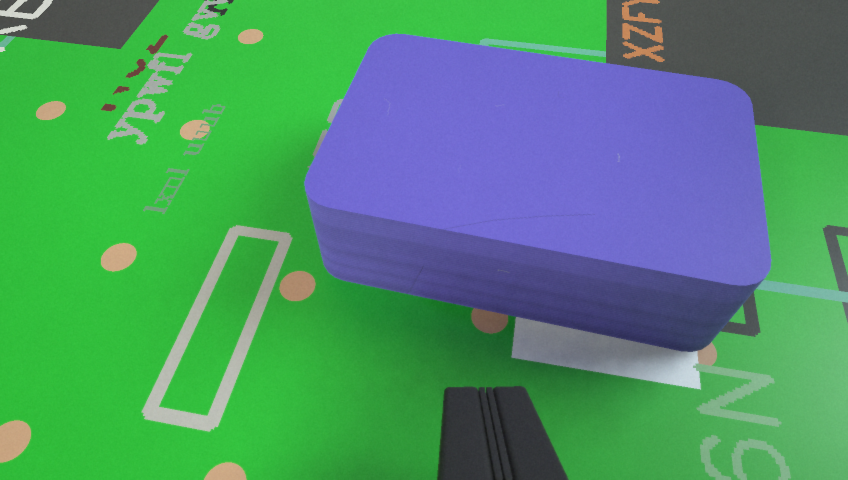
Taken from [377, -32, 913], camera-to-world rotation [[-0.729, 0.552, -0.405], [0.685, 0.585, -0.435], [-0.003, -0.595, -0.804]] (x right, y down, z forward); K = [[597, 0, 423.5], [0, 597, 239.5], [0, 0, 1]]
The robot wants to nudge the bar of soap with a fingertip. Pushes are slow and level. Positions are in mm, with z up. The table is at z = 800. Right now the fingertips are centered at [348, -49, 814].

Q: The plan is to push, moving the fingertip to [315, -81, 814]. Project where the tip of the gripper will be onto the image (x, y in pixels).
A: [479, 219]

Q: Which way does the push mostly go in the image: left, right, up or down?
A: up

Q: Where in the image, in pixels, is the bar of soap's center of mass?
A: [531, 179]

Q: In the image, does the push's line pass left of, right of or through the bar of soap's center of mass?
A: Left of it

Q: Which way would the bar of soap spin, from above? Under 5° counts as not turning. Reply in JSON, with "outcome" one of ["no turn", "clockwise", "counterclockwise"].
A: {"outcome": "clockwise"}
